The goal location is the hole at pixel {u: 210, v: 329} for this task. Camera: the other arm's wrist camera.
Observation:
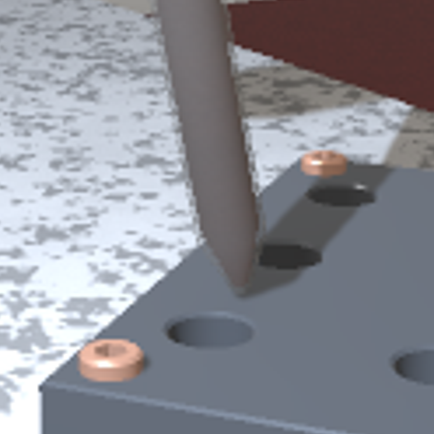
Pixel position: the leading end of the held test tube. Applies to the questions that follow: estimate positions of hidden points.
[241, 290]
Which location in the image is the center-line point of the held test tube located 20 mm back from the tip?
[211, 128]
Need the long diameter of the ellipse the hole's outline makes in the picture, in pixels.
87
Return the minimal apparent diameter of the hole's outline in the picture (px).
34
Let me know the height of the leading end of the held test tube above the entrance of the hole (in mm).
0.9
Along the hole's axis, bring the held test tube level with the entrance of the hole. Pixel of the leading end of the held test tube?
[241, 297]
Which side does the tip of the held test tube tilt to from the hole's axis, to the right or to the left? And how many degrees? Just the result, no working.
10.0 deg right
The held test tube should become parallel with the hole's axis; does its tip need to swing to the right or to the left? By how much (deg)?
10.0 deg left
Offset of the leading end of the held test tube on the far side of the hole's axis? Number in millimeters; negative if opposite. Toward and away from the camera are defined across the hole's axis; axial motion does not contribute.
9.3
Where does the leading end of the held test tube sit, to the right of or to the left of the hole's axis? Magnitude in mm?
3.4 mm right
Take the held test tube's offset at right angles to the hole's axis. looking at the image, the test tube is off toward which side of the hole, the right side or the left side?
the right side
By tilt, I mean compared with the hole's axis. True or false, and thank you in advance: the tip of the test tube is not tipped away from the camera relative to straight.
False
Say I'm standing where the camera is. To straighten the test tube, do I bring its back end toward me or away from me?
Away
